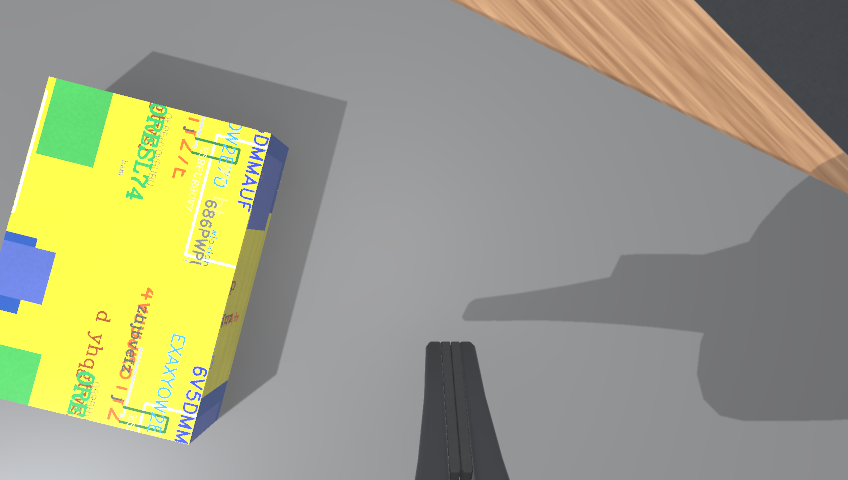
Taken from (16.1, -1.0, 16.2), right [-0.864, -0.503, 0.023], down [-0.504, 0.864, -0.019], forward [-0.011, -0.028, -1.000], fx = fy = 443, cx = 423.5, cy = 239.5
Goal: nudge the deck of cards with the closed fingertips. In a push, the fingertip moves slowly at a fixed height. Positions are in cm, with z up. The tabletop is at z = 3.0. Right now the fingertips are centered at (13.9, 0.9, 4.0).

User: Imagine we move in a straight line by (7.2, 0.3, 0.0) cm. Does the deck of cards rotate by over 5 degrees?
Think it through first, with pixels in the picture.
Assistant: The push goes from (449, 346) to (214, 221).
In the picture, it goes mostly left.
The center of mass is at (138, 259). Projected to the push's height, it's at (133, 259).
The push's line passes above the center of mass.
Pushing left, above the center of mass, turns it counterclockwise.
Answer: Yes.
